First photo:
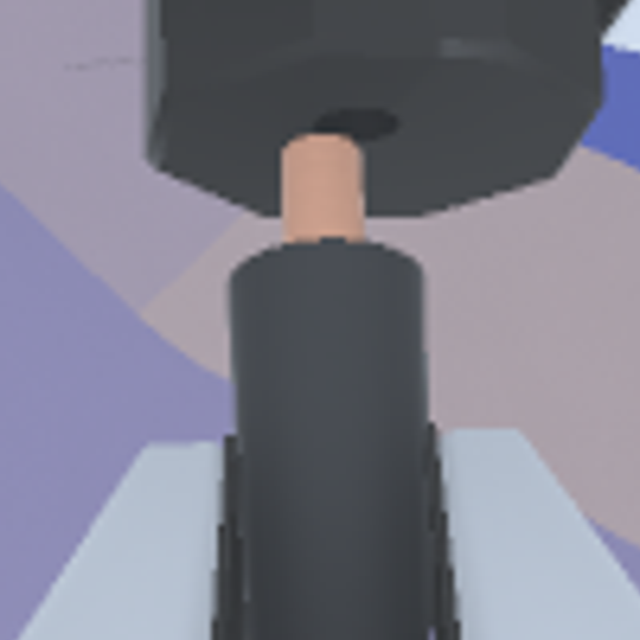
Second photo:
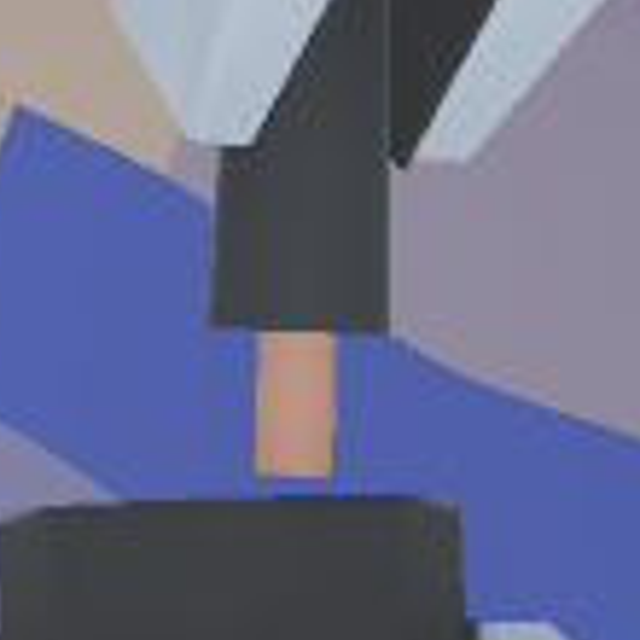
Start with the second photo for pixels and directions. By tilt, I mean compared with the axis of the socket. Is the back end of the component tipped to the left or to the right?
right
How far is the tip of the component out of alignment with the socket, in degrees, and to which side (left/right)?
4.4 degrees, left
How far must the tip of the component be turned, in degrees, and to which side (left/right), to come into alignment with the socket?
4.4 degrees, right
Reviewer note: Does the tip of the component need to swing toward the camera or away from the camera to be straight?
The tip needs to swing 6.5° toward the camera.
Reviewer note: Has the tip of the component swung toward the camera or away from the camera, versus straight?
The tip has swung 6.5° away from the camera.
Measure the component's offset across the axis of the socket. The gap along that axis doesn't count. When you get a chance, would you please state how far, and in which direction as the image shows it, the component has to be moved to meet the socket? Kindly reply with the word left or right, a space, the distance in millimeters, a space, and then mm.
left 2 mm
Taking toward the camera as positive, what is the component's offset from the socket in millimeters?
-1 mm
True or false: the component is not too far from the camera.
False
